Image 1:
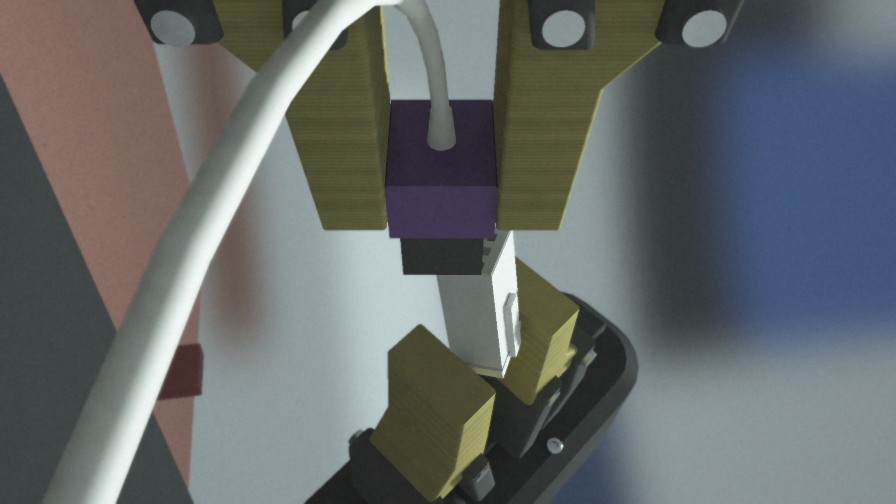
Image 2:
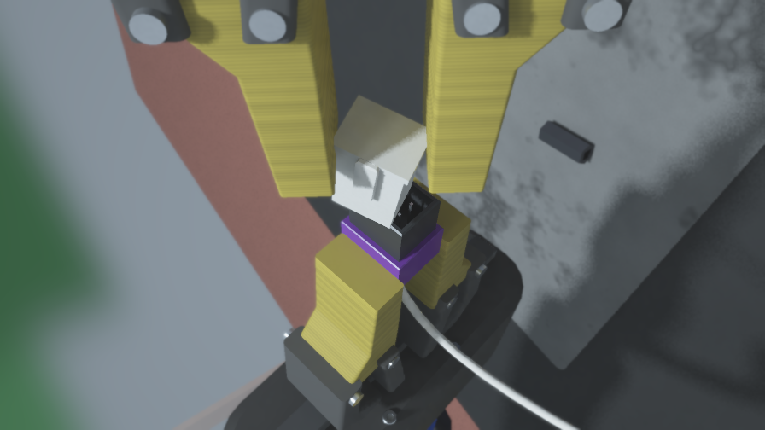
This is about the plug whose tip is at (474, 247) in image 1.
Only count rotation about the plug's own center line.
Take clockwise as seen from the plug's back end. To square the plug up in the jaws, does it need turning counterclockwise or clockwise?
counterclockwise

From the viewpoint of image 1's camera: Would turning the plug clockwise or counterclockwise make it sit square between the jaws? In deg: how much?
27° clockwise

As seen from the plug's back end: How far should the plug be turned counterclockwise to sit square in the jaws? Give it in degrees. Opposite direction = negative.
27

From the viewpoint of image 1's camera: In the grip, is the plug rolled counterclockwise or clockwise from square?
counterclockwise
